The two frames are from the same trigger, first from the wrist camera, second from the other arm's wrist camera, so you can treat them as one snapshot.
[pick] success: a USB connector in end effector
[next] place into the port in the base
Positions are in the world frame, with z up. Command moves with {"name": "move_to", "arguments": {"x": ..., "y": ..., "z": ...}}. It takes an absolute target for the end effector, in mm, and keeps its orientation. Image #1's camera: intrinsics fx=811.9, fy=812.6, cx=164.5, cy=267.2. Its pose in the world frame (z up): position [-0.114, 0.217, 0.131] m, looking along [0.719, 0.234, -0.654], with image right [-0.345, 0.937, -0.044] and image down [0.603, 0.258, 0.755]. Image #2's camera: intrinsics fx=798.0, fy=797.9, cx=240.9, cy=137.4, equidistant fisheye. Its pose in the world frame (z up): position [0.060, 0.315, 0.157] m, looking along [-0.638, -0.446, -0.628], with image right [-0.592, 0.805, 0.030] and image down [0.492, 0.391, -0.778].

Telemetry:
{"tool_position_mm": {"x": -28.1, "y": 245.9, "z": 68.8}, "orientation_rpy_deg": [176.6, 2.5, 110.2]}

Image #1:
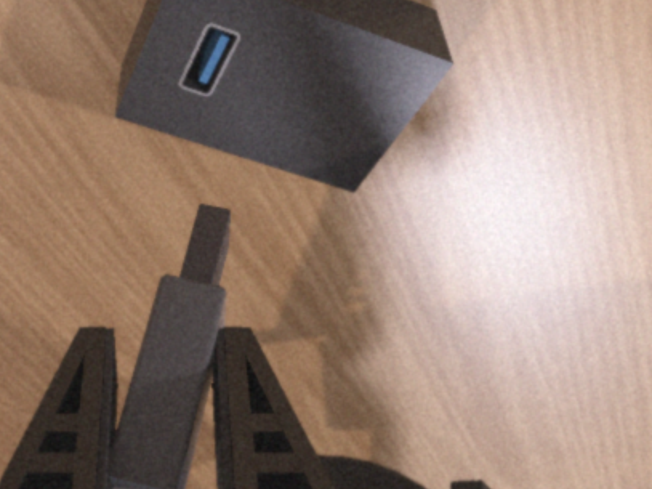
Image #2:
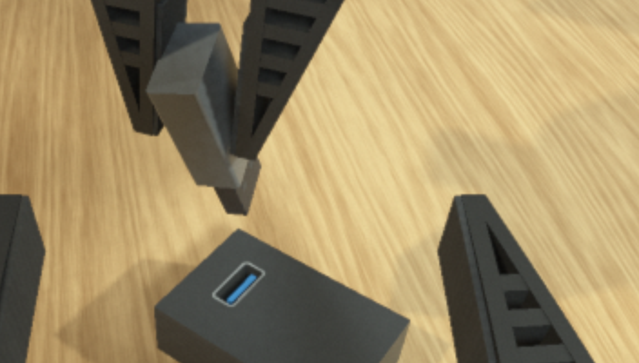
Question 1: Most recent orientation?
[176.6, 2.5, 110.2]
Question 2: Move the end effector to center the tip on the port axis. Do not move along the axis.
{"name": "move_to", "arguments": {"x": -31.6, "y": 243.1, "z": 68.8}}
